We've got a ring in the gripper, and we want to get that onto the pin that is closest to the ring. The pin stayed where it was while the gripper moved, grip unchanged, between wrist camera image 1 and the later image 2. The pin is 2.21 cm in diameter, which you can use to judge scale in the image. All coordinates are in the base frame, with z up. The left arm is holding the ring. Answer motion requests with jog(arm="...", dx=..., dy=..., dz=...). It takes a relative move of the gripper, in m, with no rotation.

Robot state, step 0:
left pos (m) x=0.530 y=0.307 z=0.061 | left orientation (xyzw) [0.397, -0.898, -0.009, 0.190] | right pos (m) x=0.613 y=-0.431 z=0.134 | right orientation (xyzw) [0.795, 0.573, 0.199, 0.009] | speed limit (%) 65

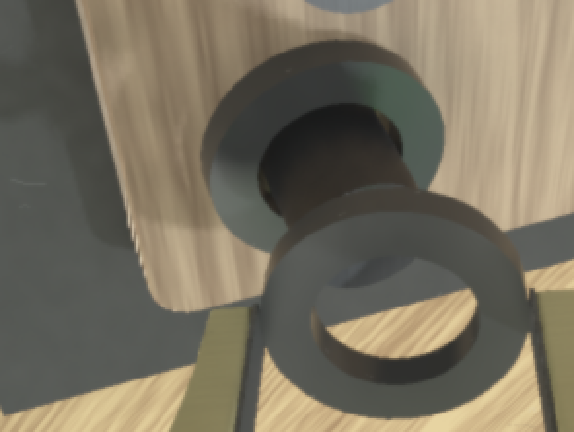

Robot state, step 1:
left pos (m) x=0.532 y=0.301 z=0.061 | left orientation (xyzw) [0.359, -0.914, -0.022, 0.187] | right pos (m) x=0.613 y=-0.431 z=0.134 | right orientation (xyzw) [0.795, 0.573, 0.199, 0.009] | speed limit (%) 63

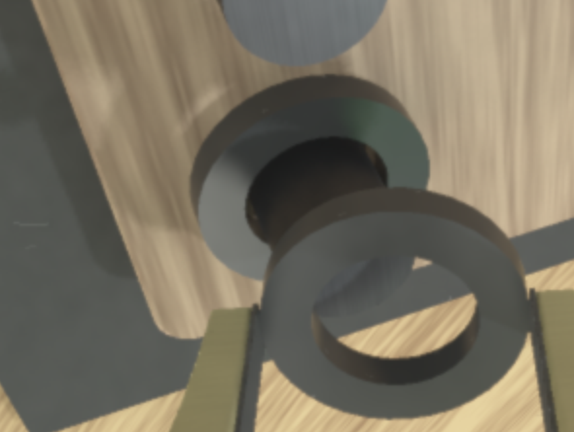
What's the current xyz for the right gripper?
x=0.613 y=-0.431 z=0.134

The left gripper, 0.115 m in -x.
jog(arm="left", dx=-0.115, dy=0.000, dz=0.000)

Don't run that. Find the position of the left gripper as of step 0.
x=0.530 y=0.307 z=0.061
